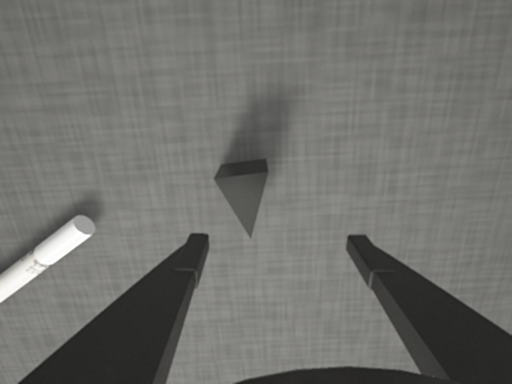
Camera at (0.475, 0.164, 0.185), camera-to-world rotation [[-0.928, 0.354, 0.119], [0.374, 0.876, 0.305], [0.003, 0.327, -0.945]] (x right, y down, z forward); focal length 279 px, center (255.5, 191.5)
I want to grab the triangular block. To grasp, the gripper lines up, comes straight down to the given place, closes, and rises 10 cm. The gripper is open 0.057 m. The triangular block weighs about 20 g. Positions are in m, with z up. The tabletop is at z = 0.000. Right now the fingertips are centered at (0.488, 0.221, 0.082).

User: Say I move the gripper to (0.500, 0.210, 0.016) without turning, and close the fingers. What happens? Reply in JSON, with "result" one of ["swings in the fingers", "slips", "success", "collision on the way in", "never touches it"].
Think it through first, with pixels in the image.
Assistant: Open fingertips: (200, 181) and (290, 182)
Their height above the table: 0.016 m
Way in: clear.
The fingers overlap it by 0.019 m from their tips.
Width at the pads: 0.025 m
Once gripped, the pads press on it about 20° from head-on.
Weight: about 20 g
Center of mass: (245, 188), 0.004 m horizontally from the middle of where it's gripped
The pads can hold that.
Answer: {"result": "success"}
